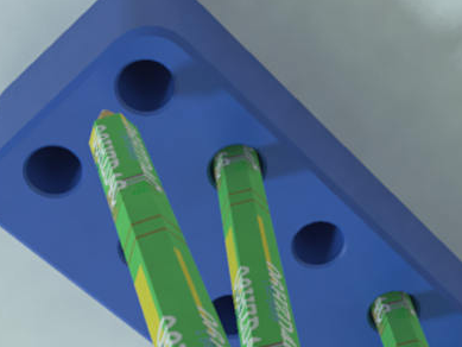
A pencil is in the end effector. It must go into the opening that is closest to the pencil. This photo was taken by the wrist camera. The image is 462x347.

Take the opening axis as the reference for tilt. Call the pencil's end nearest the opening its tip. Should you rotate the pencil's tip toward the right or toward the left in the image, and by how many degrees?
Toward the right, 9°
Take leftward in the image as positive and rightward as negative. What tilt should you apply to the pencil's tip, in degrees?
-9°
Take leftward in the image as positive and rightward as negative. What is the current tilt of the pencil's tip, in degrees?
9°
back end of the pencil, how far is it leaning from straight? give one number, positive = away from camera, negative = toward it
-2°
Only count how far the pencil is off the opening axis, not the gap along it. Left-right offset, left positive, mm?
9 mm
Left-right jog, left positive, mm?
-9 mm
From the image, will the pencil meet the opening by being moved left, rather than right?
No
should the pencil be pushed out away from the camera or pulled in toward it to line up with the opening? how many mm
pulled in toward the camera, 4 mm
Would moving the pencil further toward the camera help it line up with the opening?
Yes
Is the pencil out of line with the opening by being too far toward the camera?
No
